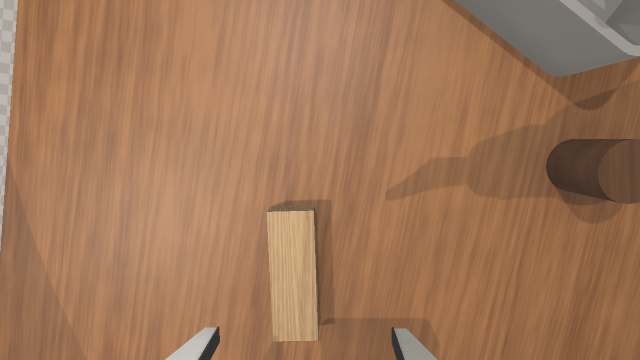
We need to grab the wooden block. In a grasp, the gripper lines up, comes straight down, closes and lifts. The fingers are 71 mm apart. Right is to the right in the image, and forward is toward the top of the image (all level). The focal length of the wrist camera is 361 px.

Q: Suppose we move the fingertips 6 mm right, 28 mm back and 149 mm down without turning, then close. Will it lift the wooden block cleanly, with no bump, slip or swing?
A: No.

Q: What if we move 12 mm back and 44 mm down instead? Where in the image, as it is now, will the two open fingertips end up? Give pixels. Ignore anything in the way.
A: [244, 311] and [376, 311]

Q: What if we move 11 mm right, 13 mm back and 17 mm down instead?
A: [254, 340] and [407, 341]

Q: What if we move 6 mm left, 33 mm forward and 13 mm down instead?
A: [212, 248] and [374, 248]

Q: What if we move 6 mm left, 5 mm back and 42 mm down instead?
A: [233, 299] and [366, 300]

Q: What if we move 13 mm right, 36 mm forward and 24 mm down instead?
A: [260, 234] and [413, 234]

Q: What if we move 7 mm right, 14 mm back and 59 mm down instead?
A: [262, 303] and [385, 303]
